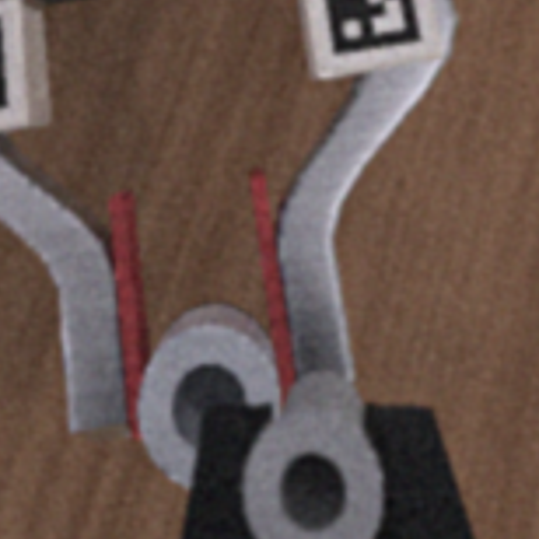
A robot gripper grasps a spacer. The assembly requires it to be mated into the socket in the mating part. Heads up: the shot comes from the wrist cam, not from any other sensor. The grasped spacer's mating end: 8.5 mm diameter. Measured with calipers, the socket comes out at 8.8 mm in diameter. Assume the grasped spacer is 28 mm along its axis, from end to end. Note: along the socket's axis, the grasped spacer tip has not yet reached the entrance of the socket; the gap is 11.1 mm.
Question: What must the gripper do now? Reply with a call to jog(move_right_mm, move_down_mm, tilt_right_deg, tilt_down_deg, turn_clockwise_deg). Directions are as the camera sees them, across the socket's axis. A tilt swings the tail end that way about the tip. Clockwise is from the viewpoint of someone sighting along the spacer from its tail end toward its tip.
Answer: jog(-12.5, 1.2, 6, -1, 0)
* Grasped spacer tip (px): [323, 415]
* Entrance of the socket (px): [209, 407]
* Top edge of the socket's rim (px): [210, 363]
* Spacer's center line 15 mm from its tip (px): [318, 451]
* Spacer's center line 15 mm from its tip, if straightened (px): [334, 449]
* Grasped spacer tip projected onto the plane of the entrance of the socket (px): [317, 395]
